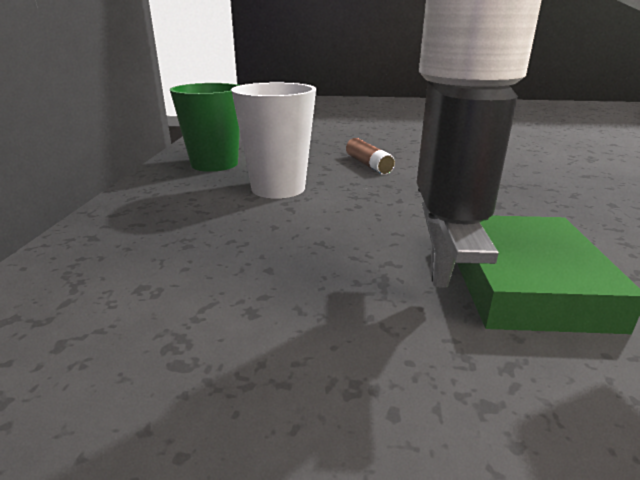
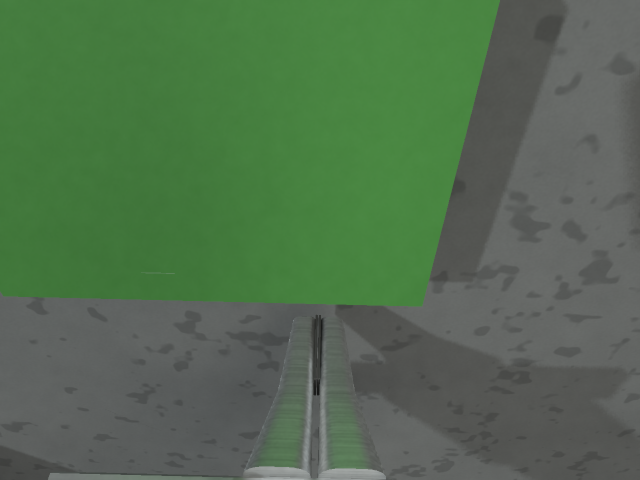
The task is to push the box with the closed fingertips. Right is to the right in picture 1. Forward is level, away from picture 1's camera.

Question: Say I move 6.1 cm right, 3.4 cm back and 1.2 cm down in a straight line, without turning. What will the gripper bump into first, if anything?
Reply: The box
